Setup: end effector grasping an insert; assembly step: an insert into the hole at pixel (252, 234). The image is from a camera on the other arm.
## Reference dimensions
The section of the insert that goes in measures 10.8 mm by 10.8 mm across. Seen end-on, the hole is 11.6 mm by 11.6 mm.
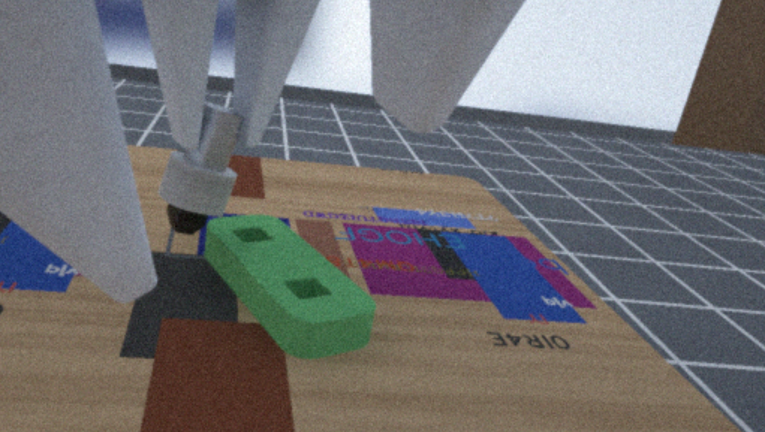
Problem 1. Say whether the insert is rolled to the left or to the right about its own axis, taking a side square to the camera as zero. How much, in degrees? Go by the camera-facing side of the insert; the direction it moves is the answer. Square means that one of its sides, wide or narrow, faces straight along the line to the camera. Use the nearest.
right, 26°
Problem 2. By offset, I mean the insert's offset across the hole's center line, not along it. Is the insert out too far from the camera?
No
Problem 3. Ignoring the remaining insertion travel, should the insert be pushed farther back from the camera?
Yes.
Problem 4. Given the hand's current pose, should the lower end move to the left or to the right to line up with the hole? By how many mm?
right, 24.8 mm
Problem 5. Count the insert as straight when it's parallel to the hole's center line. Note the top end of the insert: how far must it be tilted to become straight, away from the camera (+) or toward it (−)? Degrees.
-7°
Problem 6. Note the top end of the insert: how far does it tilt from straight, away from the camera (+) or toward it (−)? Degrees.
7°
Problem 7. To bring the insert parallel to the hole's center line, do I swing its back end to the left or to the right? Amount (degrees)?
left, 14°
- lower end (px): (181, 230)
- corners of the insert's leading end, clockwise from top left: (169, 225), (186, 228), (192, 235), (175, 232)
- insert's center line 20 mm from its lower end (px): (200, 176)
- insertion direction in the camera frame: [-0.13, 0.93, 0.35]
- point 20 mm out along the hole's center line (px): (258, 182)
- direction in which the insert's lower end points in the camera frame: [-0.36, 0.91, 0.20]
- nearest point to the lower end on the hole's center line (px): (253, 225)
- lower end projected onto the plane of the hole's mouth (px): (180, 239)
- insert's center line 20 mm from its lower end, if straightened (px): (184, 175)
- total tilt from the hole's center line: 16°
